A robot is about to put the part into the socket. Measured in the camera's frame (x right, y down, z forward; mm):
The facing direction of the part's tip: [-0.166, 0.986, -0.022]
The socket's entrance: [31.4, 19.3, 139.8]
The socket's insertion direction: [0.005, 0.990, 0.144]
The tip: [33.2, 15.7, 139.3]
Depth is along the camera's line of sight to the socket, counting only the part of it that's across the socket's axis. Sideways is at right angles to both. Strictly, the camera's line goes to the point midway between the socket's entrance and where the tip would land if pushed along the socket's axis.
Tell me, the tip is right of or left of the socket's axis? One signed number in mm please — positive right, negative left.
1.7
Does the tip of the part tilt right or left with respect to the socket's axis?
left
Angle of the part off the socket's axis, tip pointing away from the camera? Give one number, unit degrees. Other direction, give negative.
-12
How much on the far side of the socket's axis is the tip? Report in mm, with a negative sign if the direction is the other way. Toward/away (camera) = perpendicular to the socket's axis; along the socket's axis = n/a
0.4
